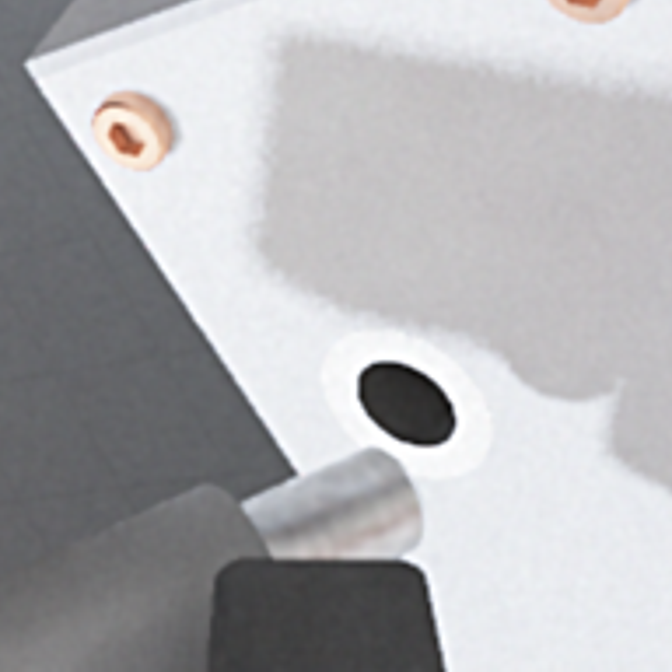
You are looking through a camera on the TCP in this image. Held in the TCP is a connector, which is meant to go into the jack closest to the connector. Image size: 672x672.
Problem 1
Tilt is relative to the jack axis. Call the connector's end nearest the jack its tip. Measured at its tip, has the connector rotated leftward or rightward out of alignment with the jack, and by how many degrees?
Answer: Rightward, 31°

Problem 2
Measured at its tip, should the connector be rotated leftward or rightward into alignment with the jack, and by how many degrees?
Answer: Leftward, 31°

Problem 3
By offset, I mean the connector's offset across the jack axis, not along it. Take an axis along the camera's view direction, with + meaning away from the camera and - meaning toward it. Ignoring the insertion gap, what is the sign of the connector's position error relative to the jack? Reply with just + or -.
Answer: -

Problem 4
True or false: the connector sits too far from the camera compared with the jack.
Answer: False

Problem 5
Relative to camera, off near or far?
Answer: Near

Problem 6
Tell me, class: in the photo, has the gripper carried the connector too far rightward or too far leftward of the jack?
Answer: It has carried it too far rightward.

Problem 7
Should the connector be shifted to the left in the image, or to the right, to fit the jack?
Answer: It should be shifted to the left.
